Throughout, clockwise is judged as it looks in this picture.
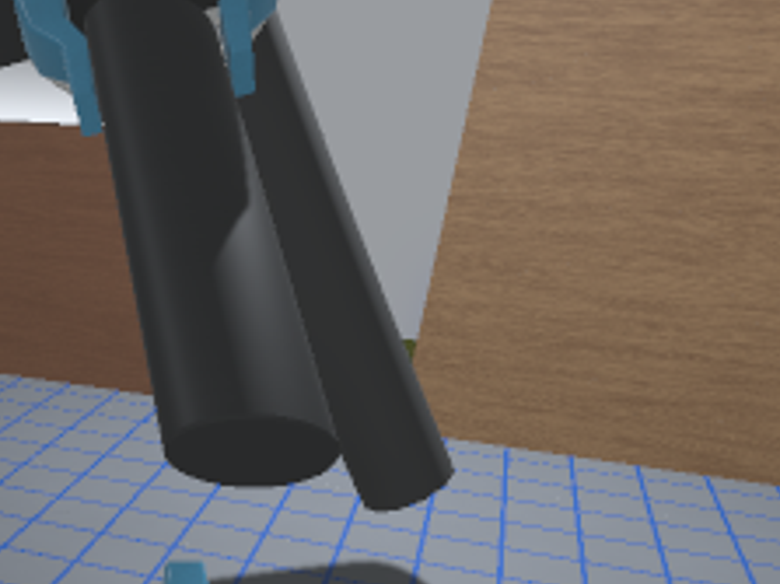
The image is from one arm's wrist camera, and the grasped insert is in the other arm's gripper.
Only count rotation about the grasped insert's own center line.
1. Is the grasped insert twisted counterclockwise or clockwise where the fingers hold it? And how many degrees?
29° clockwise

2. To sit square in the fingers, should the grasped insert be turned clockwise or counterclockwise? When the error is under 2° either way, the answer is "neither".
counterclockwise
